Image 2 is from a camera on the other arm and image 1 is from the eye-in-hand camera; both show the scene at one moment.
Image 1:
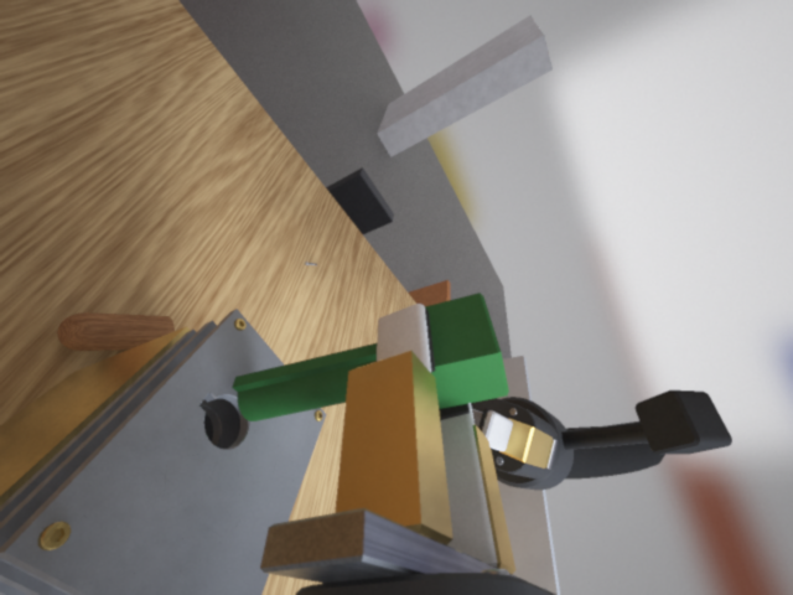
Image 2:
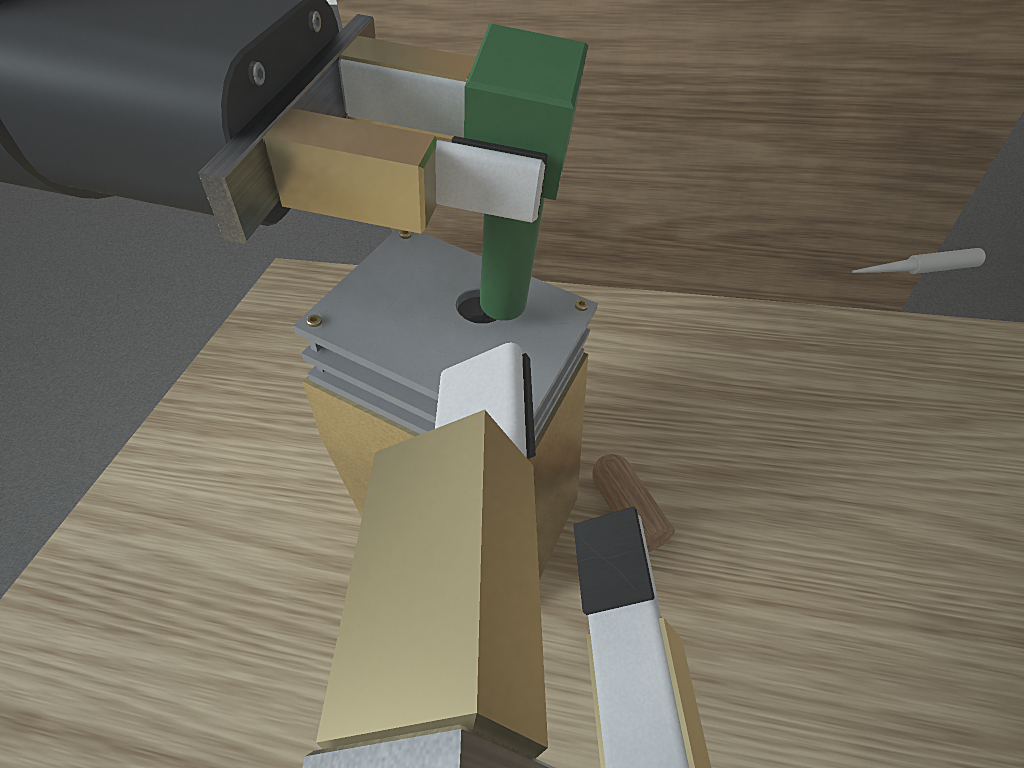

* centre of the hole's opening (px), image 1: (228, 421)
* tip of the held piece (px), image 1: (253, 397)
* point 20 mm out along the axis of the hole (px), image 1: (268, 407)
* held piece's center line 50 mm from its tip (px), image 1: (372, 371)
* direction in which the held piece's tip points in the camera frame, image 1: [-0.95, 0.25, 0.20]
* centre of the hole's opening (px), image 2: (481, 305)
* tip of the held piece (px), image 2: (503, 301)
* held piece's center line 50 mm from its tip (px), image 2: (513, 203)
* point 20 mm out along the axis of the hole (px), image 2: (483, 266)
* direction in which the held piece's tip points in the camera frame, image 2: [-0.08, 0.46, 0.88]
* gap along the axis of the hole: 6.9 mm
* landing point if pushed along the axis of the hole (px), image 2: (501, 313)
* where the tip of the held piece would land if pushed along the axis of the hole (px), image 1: (240, 402)
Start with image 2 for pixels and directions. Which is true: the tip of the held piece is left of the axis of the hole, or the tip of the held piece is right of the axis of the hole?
right
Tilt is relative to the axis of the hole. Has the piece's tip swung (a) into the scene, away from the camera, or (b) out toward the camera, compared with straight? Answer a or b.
a
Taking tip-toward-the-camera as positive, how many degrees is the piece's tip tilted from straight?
-10 degrees
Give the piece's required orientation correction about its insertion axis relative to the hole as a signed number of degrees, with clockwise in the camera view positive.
16°
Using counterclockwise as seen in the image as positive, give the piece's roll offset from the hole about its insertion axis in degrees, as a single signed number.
16
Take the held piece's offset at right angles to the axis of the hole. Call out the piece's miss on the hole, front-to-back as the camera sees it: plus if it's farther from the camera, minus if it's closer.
-3.6 mm
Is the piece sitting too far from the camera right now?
No
